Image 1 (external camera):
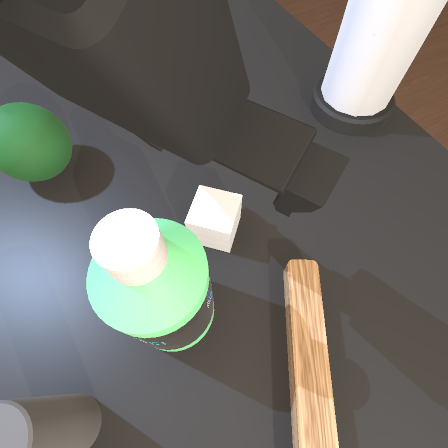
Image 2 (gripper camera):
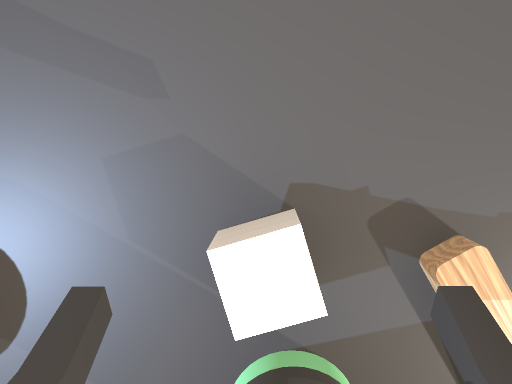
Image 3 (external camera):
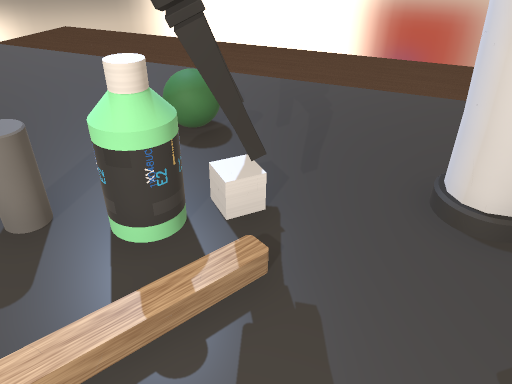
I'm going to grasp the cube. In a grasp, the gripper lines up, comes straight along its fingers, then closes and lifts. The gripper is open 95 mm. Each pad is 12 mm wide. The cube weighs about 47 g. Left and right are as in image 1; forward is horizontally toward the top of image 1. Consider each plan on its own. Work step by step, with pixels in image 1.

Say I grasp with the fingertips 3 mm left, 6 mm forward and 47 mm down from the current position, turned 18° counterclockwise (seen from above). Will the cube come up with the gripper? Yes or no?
Open fingertips: [164, 190] and [272, 212]
Their height above the table: 29 mm
Way in: clear.
The fingers overlap it by 12 mm from their tips.
Width at the pads: 37 mm
Once gripped, the pads press on it head-on.
Weight: about 47 g
Center of mass: [214, 219]
The pads can hold that.
Answer: Yes

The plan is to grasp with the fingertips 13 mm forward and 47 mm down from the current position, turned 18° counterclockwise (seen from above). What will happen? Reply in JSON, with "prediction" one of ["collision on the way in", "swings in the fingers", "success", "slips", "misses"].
Open fingertips: [167, 183] and [274, 205]
Their height above the table: 30 mm
Way in: clear.
The fingers overlap it by 11 mm from their tips.
Width at the pads: 37 mm
Once gripped, the pads press on it head-on.
Weight: about 47 g
Center of mass: [214, 219]
The pads can hold that.
Answer: {"prediction": "success"}

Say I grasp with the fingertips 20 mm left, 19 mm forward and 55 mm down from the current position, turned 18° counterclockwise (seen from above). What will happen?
Open fingertips: [147, 183] and [249, 204]
Their height above the table: 21 mm
Way in: clear.
The fingers overlap it by 21 mm from their tips.
Width at the pads: 38 mm
Once gripped, the pads press on it about 5° from head-on.
Weight: about 47 g
Center of mass: [214, 219]
The pads can hold that.
Answer: It's held firmly, and lifts cleanly.
